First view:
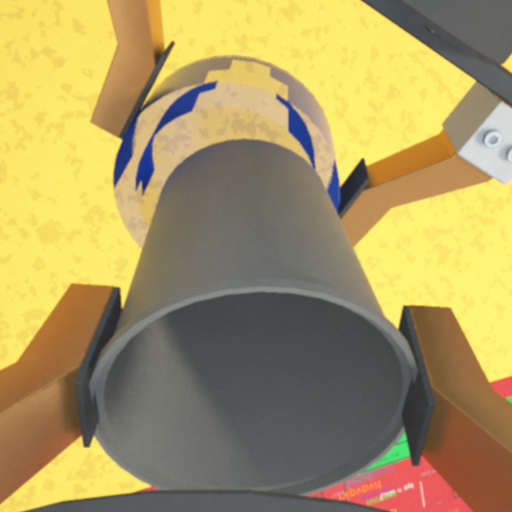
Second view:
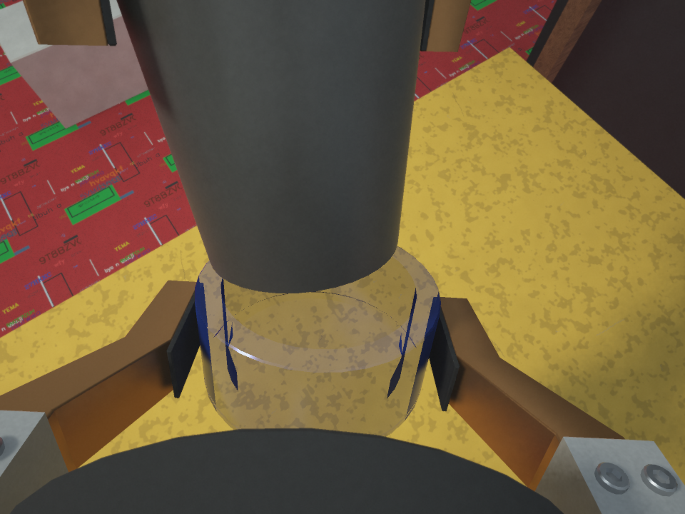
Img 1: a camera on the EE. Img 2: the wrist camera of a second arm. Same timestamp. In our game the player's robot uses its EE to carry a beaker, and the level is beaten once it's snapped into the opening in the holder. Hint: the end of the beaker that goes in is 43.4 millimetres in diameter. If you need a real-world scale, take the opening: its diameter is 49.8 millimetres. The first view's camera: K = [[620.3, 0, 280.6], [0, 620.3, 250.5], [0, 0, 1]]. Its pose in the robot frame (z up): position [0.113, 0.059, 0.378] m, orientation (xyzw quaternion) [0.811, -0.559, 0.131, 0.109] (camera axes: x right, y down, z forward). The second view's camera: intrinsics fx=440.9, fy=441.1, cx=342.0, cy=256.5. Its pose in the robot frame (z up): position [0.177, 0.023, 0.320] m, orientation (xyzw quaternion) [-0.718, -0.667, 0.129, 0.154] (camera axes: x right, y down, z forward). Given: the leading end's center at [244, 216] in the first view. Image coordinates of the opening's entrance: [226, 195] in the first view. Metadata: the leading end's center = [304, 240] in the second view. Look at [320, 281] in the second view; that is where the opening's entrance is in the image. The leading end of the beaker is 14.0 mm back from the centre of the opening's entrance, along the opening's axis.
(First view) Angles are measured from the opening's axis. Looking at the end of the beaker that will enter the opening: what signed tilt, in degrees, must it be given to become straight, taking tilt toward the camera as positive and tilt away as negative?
-5°

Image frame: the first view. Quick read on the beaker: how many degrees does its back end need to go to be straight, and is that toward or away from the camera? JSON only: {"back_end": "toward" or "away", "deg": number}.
{"back_end": "toward", "deg": 5}
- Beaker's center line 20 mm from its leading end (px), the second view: [295, 156]
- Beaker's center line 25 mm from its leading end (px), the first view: [248, 279]

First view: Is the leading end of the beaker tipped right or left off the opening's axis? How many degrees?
6 degrees left

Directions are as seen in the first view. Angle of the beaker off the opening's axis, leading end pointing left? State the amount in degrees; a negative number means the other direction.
6
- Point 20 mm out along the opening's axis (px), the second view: [324, 211]
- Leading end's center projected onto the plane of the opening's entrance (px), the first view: [247, 192]
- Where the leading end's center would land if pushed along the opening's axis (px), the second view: [302, 289]

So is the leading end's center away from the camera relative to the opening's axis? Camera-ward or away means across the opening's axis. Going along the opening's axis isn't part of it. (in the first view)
No

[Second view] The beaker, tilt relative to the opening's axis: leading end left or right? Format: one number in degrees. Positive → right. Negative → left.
8

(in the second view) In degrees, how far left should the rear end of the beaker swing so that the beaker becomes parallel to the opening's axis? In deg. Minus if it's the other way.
-8

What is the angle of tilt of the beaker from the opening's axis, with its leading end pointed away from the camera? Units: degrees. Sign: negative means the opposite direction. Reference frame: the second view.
-2

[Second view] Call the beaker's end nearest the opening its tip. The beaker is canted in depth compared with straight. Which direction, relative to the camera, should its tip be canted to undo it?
Away from the camera
